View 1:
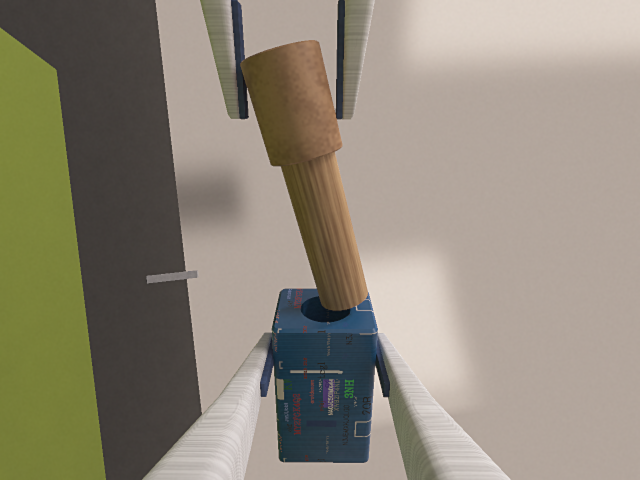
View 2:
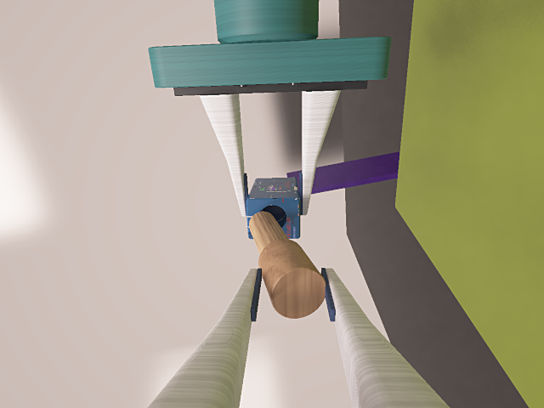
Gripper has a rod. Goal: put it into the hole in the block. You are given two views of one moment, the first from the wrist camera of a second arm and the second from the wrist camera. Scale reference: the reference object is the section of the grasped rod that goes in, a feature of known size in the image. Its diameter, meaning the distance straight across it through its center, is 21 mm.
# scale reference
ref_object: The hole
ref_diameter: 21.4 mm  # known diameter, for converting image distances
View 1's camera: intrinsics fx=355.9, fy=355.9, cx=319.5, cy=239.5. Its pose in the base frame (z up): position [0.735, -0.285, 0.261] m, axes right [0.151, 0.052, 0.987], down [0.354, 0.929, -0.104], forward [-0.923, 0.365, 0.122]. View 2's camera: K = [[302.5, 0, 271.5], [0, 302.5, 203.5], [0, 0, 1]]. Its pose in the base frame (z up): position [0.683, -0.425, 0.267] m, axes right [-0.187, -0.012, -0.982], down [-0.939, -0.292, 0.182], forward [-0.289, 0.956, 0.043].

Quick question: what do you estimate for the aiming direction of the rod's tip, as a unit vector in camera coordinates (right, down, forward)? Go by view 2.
[-0.21, -0.28, 0.94]
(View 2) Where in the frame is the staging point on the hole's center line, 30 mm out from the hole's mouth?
(271, 233)
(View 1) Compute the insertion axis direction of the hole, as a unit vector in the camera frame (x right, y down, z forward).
[0.00, 0.93, 0.36]
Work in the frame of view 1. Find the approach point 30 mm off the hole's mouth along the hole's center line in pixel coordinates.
(326, 243)
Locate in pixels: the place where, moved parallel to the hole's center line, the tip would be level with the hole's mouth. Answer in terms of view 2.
(262, 222)
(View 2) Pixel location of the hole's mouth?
(272, 218)
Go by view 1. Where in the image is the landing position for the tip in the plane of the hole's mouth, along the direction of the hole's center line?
(343, 303)
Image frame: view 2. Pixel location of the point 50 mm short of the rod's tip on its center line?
(277, 251)
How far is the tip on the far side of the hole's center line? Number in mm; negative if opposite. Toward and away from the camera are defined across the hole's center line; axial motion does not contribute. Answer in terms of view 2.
5.0
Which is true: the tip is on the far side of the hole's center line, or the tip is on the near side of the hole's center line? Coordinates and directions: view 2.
Far side
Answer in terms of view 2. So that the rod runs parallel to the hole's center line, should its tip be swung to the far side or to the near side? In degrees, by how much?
Near side, 3°
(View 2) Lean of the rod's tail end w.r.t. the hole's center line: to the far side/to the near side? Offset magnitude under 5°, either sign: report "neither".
neither
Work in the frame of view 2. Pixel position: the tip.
(262, 224)
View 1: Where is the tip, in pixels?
(344, 296)
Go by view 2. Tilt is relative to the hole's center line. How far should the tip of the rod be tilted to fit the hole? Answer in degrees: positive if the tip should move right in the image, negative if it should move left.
+14°
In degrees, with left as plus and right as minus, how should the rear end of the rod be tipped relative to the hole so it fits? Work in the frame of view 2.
+14°
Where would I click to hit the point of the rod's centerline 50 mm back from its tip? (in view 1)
(314, 186)
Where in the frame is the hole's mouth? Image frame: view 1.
(325, 308)
